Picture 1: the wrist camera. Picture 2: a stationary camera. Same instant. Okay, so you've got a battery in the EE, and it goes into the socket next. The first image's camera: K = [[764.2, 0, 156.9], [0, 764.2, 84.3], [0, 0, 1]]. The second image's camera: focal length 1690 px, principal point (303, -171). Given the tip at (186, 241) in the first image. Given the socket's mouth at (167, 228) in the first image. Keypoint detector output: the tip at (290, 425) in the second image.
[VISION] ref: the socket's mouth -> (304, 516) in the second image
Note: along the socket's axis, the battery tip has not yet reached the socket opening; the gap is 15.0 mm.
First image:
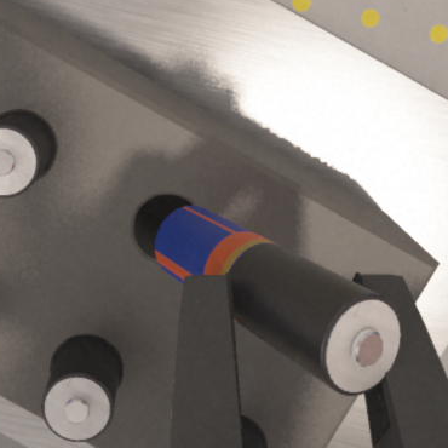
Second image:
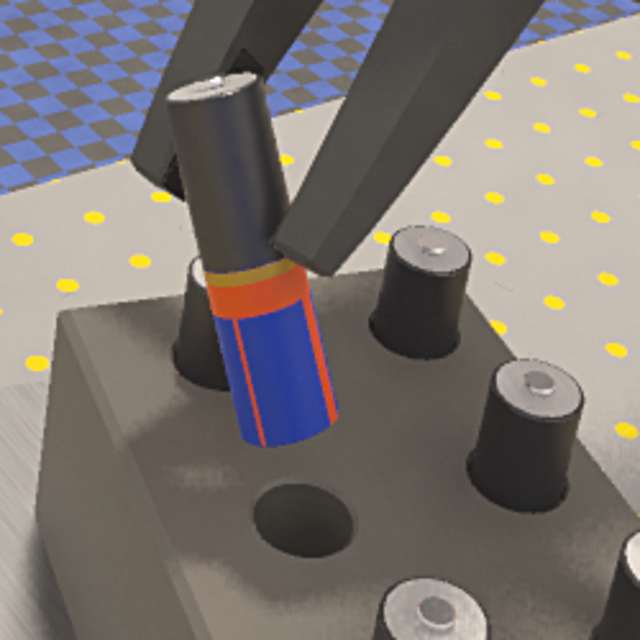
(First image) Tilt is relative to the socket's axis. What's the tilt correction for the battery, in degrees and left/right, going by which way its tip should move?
28° right
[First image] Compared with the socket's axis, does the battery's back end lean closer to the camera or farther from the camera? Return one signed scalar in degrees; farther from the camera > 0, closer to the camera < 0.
2
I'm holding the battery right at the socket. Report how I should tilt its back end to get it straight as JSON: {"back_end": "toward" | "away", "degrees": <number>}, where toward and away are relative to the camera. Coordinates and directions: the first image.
{"back_end": "toward", "degrees": 2}
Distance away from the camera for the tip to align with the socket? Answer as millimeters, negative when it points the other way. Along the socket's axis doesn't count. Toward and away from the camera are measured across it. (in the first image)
1.9
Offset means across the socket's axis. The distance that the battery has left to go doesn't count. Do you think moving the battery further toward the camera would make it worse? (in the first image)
Yes
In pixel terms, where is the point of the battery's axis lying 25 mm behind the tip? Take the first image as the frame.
(260, 284)
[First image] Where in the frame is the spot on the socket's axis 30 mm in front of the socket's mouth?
(166, 277)
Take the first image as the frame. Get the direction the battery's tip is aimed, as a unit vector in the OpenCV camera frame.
[-0.45, -0.10, 0.89]
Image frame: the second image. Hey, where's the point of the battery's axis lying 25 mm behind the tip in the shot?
(251, 256)
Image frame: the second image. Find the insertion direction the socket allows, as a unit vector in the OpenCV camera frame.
[-0.15, 0.93, 0.34]
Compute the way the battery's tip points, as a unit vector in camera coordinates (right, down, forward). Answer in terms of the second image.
[0.22, 0.97, 0.04]
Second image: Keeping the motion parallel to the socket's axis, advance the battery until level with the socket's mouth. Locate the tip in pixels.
(275, 508)
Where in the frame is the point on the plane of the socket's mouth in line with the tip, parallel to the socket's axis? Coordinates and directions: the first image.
(185, 220)
